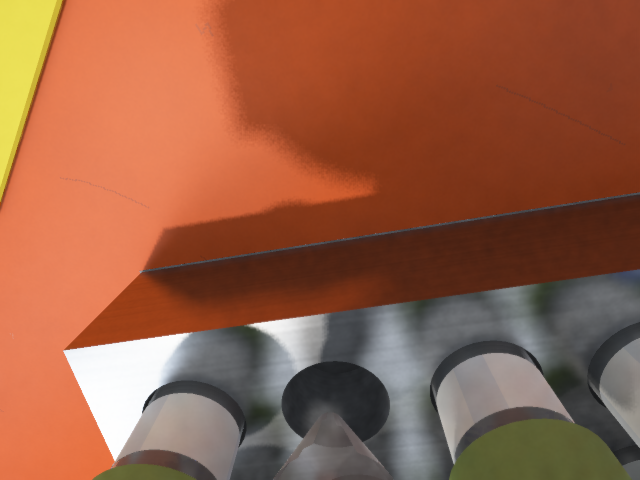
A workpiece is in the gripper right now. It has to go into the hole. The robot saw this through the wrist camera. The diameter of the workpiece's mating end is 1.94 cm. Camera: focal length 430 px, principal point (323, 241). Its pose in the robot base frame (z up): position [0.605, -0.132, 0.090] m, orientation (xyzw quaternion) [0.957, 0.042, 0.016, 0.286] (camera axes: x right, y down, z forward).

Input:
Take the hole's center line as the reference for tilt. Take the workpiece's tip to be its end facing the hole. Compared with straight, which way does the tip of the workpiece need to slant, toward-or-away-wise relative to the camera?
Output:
Toward the camera
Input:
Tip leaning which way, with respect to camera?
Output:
Away from the camera.
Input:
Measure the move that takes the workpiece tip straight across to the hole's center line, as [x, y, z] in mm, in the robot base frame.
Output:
[1.0, 0.1, 0.0]
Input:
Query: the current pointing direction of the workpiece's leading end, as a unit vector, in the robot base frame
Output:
[0.02, -0.30, -0.95]
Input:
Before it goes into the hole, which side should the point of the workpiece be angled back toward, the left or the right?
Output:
It should be angled back toward the right.
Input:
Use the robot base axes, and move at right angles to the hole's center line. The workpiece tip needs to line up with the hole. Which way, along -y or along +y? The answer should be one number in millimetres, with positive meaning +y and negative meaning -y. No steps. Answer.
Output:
0.1
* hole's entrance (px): (335, 406)
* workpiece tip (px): (329, 423)
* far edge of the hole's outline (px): (334, 447)
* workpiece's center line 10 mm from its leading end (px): (331, 465)
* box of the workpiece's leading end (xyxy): [316, 412, 343, 434]
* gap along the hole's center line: 4.4 mm
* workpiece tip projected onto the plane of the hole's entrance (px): (330, 406)
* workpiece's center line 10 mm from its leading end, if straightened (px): (328, 470)
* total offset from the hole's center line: 1.0 mm
